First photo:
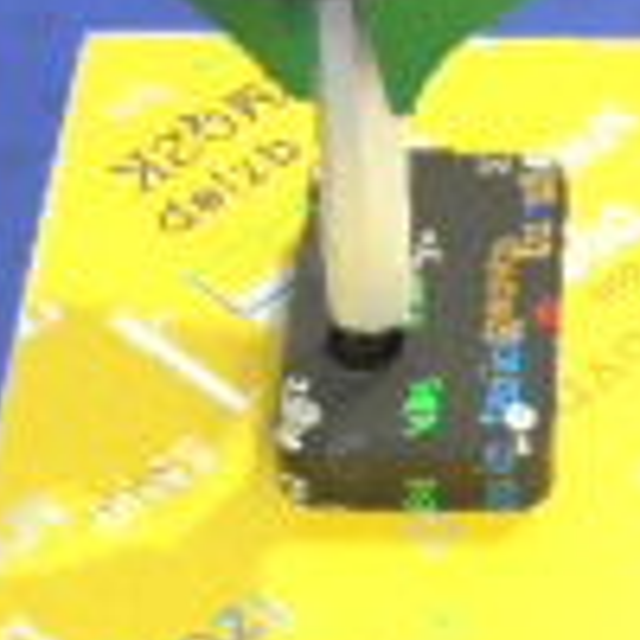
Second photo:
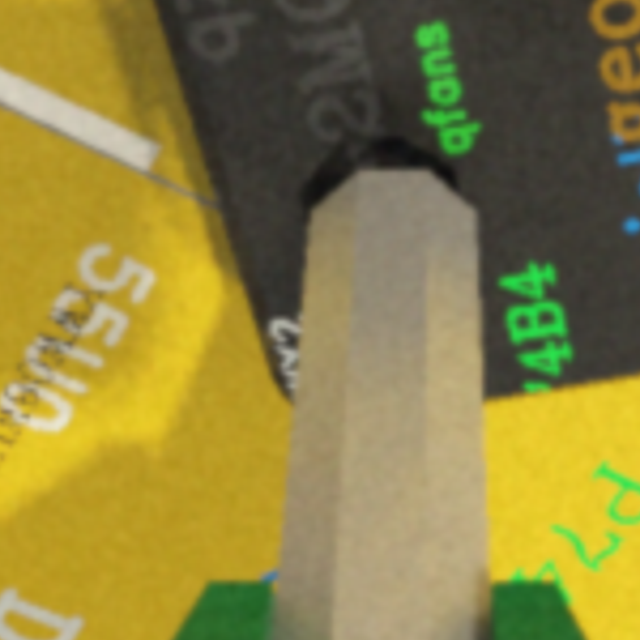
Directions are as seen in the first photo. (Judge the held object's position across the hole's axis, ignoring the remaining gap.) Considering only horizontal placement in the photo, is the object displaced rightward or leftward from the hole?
It's displaced rightward.
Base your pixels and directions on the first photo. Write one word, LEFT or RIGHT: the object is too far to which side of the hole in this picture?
RIGHT
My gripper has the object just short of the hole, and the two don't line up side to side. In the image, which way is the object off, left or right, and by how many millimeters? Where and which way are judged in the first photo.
Right, 1.6 mm
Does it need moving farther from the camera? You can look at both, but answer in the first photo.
No.
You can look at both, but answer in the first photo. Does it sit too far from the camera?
Yes.
